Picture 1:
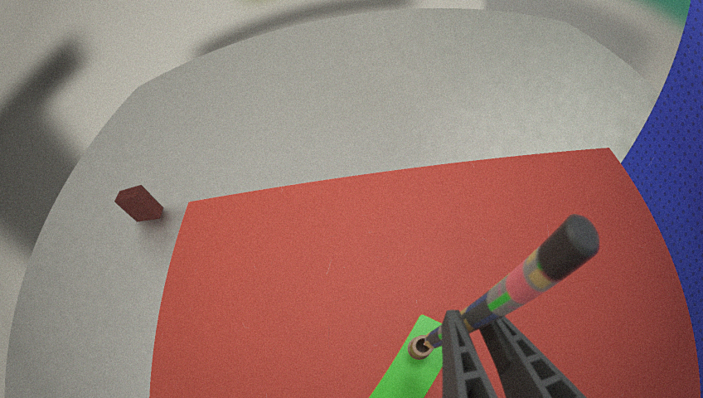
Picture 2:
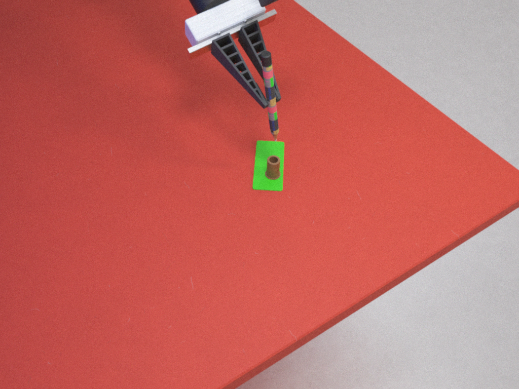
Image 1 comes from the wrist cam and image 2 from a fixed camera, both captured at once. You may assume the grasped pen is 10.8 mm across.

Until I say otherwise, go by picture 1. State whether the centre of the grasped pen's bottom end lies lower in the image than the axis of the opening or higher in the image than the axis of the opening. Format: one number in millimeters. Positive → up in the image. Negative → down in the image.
-1.6
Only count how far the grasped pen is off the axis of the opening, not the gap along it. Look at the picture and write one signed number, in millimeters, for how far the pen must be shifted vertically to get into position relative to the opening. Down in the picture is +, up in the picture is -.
-1.6 mm
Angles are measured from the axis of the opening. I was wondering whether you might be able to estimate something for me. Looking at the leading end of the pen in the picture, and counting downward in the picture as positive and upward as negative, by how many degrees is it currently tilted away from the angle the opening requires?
+2°
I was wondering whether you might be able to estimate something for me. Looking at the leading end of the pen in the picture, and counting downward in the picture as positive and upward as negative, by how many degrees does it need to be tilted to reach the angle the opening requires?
-2°
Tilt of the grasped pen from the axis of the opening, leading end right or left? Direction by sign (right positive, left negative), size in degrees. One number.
-9
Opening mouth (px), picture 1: (423, 345)
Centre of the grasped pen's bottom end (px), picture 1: (424, 344)
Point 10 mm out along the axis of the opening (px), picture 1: (424, 344)
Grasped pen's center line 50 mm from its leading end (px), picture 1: (452, 330)
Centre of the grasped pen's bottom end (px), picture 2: (275, 141)
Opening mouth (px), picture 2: (273, 159)
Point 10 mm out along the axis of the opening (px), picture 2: (273, 154)
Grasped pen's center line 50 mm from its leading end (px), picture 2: (272, 113)
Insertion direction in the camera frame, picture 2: [-0.02, 0.64, 0.77]
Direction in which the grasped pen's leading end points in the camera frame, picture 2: [0.10, 0.55, 0.83]
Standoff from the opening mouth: 30.9 mm
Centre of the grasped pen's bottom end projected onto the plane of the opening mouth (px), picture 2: (274, 158)
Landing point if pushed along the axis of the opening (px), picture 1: (420, 347)
